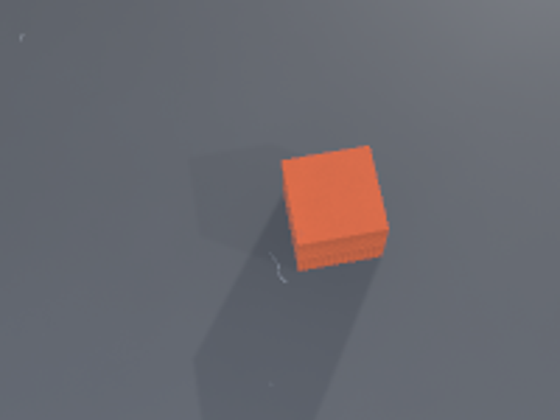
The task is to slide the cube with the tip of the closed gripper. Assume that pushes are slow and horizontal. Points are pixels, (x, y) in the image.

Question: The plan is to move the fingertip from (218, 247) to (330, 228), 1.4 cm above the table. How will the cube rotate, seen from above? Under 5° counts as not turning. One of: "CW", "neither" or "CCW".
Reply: CCW
